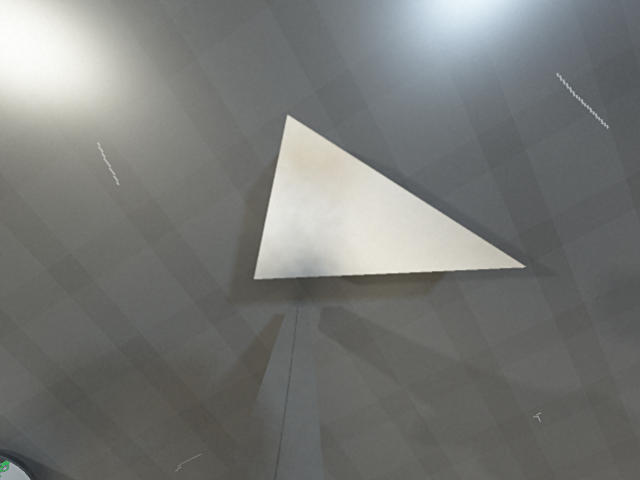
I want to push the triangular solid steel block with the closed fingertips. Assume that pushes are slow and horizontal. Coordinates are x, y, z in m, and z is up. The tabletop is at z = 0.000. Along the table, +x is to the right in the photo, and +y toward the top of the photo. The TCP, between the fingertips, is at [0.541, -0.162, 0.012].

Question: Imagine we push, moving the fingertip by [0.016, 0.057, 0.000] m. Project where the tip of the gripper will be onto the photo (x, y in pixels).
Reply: [333, 195]

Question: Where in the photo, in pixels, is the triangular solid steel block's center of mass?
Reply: [352, 215]

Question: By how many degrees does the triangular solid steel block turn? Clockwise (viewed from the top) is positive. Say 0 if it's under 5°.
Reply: 32
